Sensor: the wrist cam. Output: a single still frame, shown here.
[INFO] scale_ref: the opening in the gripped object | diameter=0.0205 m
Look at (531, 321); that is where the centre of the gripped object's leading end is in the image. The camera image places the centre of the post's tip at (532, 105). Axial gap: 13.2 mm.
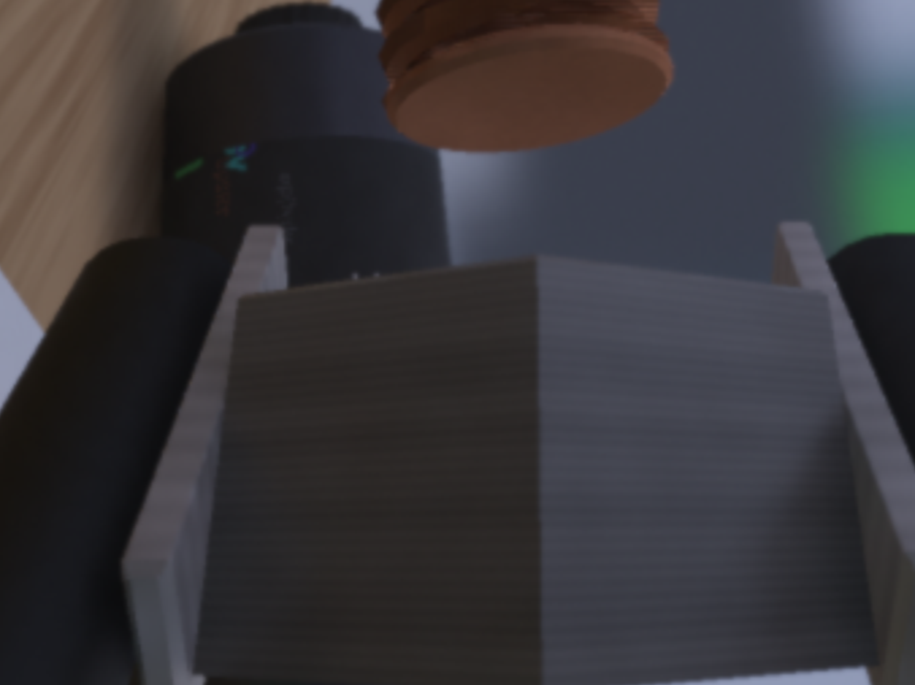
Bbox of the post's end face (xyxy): [395, 48, 666, 152]
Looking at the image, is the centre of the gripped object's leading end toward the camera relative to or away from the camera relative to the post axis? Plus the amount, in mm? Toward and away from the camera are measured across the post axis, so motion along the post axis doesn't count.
Away, 2 mm
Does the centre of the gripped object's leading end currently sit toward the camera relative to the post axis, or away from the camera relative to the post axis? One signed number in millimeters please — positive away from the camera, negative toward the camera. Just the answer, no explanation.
2
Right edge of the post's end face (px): (666, 85)
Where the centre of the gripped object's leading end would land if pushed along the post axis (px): (503, 119)
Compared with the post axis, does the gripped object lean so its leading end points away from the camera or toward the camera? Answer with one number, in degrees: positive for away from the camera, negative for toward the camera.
0
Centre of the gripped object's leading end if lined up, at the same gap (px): (563, 311)
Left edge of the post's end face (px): (397, 125)
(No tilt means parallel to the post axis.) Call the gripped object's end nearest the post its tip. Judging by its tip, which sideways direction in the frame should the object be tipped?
Left
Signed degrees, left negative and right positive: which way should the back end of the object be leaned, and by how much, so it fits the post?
+8°
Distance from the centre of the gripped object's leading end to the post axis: 3 mm
